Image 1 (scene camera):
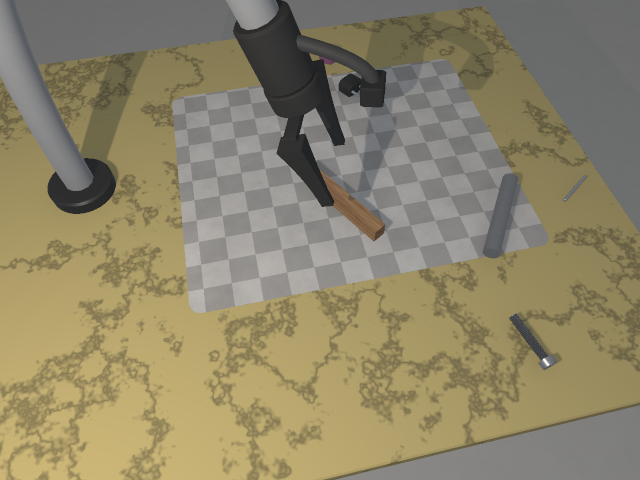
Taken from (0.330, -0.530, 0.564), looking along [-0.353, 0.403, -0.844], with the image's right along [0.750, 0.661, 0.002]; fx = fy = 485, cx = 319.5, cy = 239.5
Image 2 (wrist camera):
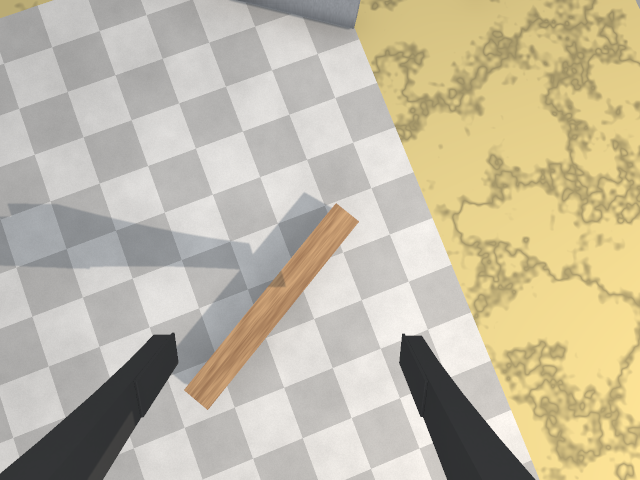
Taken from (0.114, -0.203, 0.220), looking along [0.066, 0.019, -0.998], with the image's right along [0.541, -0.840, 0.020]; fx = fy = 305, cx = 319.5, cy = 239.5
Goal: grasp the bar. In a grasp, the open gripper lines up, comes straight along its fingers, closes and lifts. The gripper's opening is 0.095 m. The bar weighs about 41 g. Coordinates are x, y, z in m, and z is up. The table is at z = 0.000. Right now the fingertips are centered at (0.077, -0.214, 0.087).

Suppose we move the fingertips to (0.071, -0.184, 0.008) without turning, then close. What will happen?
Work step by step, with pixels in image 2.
Open fingertips: (187, 298) and (326, 299)
Their height above the table: 0.008 m
Way in: clear.
The fingers overlap it by 0.019 m from their tips.
Width at the pads: 0.037 m
Once gripped, the pads press on it head-on.
Weight: about 41 g
Center of mass: (275, 301)
The pads can hold that.
Answer: It's held firmly, and lifts cleanly.

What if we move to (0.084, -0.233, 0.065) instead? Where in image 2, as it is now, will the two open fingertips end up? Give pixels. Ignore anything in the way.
(237, 343) and (427, 344)

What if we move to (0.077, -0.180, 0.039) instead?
(165, 291) and (327, 292)

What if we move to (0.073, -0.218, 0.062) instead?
(200, 344) and (387, 344)

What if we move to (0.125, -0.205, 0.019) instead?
(253, 247) and (397, 249)

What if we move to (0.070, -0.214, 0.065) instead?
(188, 347) and (379, 347)

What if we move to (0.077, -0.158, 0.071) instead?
(94, 273) and (293, 275)

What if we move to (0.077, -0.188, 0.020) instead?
(190, 295) and (337, 296)

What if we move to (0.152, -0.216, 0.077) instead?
(280, 207) and (479, 209)
